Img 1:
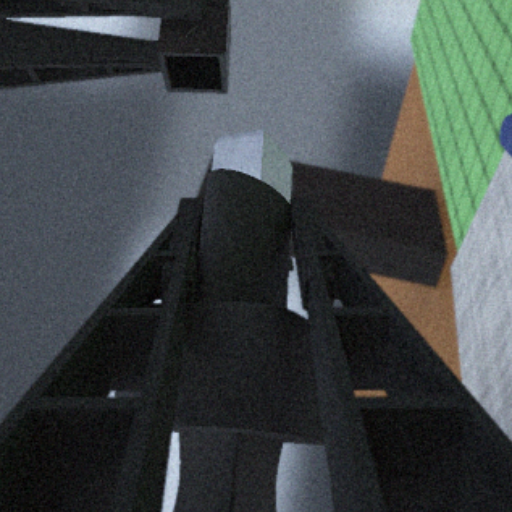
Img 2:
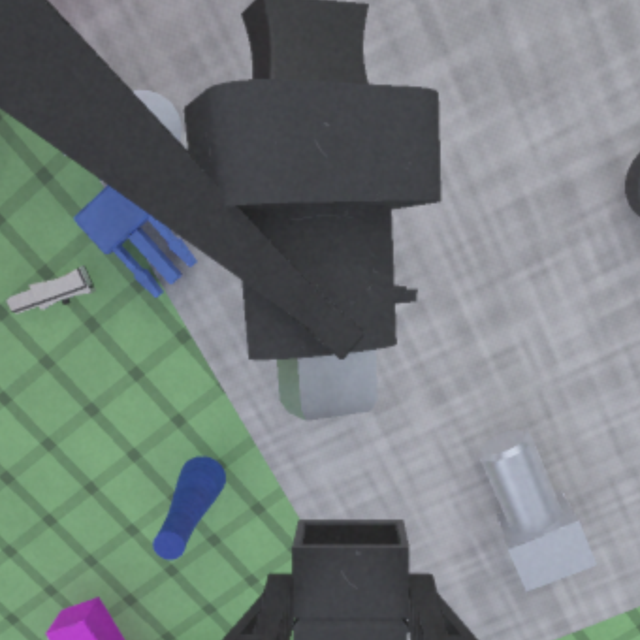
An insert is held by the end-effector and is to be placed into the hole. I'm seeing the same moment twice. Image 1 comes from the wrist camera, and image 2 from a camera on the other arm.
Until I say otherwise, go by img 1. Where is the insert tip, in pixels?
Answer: (255, 145)
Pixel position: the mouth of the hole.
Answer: (194, 74)
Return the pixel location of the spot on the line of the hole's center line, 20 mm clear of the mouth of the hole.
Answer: (188, 143)
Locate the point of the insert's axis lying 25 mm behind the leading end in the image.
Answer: (247, 245)
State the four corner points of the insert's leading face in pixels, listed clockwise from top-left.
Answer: (222, 135), (262, 129), (286, 155), (248, 160)
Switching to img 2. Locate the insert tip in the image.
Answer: (328, 412)
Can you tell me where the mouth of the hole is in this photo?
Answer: (350, 532)
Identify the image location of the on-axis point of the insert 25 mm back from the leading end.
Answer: (321, 296)
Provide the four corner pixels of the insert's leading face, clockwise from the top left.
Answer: (288, 412), (349, 403), (370, 411), (306, 421)
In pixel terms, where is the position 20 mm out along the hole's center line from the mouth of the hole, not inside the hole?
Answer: (351, 436)
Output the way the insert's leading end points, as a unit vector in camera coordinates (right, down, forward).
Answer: [0.05, 0.97, 0.23]
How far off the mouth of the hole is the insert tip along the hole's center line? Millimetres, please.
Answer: 22 mm
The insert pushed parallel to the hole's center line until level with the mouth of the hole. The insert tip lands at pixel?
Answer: (329, 508)
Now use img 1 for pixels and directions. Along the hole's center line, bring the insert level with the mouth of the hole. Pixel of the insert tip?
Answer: (257, 67)
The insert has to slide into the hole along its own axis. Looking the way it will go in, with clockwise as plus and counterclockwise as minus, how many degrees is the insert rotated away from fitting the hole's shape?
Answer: -26°
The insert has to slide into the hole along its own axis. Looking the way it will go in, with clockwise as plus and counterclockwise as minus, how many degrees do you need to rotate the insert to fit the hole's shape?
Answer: +26°
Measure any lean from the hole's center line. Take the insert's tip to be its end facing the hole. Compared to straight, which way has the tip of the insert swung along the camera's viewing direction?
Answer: Away from the camera
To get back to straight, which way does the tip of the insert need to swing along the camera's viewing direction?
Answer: Toward the camera
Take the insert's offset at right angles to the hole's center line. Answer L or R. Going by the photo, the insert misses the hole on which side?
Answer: R
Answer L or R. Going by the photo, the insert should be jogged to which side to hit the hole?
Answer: L
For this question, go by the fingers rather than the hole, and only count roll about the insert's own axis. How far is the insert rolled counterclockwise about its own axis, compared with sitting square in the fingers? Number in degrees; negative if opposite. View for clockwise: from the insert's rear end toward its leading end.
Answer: 25
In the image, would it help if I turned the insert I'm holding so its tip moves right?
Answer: No
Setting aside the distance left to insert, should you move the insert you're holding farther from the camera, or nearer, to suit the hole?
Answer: Farther
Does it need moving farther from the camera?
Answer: Yes.
